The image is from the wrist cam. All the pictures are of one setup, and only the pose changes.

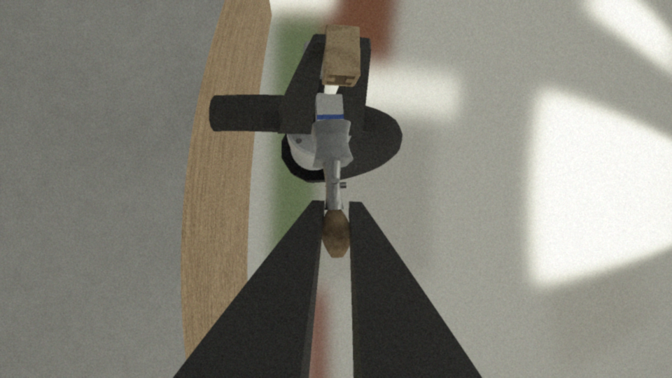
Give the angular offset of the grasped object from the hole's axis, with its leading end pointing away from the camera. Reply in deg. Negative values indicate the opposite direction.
3.6

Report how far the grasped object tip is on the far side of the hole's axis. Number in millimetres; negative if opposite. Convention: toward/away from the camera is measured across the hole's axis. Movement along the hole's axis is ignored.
0

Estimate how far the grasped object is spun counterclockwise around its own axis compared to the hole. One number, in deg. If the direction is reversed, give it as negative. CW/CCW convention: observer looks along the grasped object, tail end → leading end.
0.8

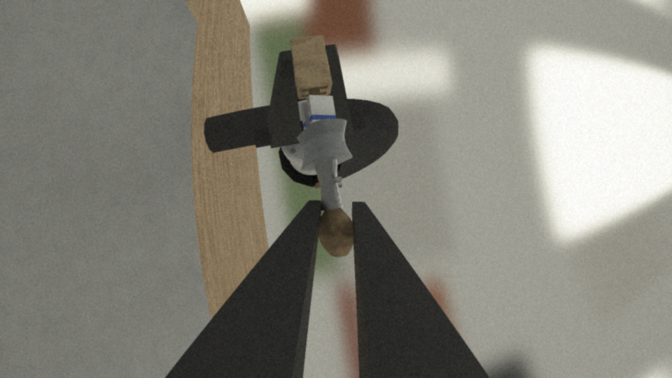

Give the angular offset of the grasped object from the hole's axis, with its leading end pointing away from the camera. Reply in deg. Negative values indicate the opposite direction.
5.0

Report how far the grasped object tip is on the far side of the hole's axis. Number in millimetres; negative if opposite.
-2

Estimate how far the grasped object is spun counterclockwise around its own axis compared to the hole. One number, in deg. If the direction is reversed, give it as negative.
-21.3

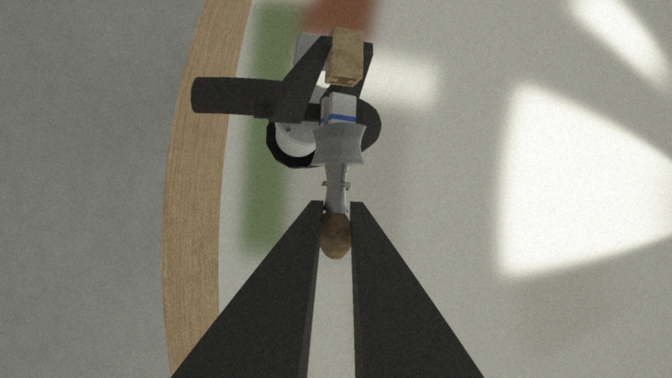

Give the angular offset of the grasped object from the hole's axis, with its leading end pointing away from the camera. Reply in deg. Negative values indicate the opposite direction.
2.1

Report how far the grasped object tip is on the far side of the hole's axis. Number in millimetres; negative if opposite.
-13

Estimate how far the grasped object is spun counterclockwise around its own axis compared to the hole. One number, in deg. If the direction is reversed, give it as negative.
-13.6

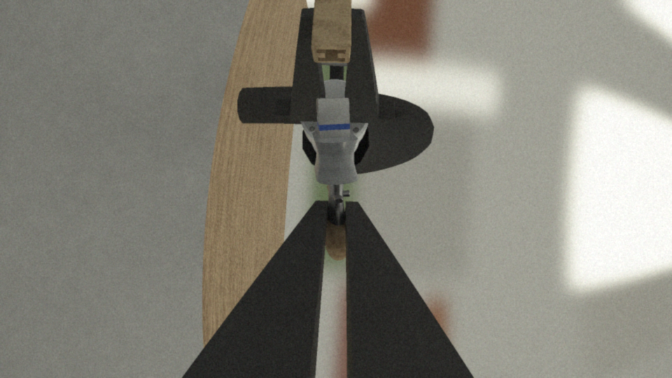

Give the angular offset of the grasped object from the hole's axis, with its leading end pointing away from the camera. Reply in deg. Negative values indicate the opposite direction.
-19.3

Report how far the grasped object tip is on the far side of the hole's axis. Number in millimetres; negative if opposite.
-5

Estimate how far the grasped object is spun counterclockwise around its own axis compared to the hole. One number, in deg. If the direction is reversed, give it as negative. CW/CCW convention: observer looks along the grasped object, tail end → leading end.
-7.6

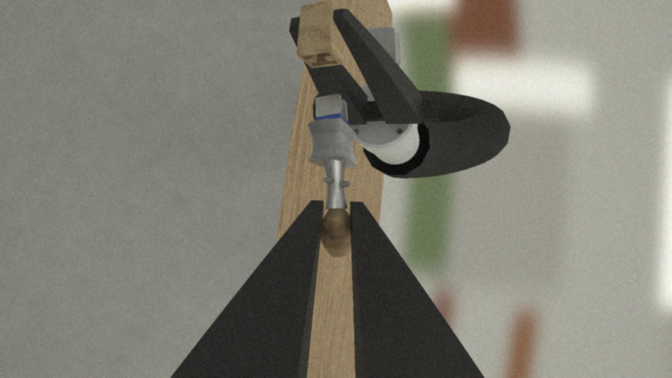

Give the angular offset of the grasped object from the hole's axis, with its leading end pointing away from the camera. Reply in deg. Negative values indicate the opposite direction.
6.9

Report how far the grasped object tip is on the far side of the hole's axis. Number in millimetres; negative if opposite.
12

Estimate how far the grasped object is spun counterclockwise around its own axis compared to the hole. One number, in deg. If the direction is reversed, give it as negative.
-0.8

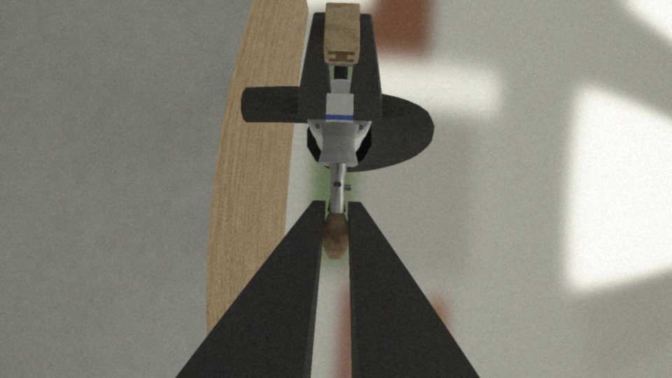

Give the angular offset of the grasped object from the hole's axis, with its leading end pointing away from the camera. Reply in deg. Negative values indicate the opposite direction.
0.0

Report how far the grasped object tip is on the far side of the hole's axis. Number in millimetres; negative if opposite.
0

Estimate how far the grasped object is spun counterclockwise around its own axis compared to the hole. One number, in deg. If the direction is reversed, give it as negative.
0.0

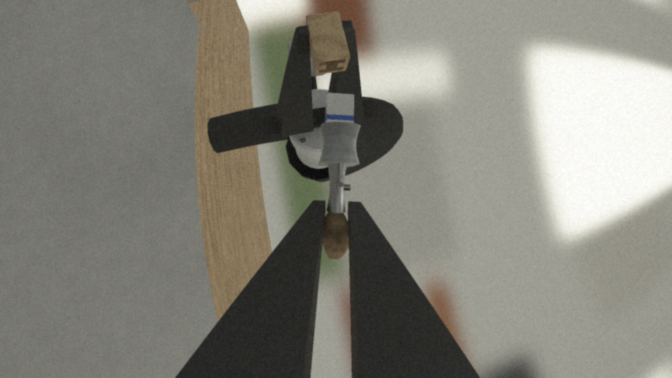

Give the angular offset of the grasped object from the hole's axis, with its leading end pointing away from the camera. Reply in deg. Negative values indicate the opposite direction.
-0.2

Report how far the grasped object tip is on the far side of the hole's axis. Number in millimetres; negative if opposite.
-2

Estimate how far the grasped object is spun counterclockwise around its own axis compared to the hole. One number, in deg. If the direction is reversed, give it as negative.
-0.7

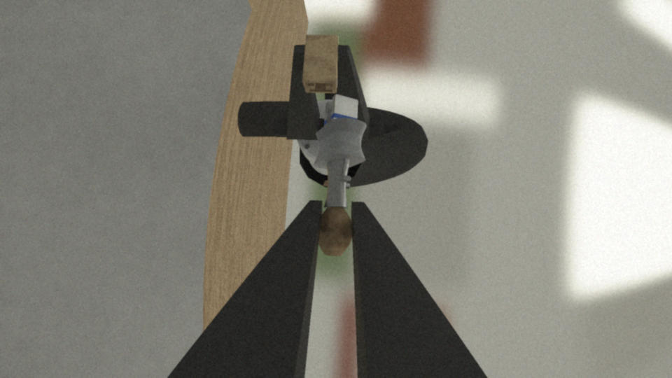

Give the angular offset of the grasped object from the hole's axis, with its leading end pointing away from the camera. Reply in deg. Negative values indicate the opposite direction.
7.6

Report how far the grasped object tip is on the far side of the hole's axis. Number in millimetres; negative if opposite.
-2

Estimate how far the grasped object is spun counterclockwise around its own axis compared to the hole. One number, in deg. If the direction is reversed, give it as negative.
-24.5
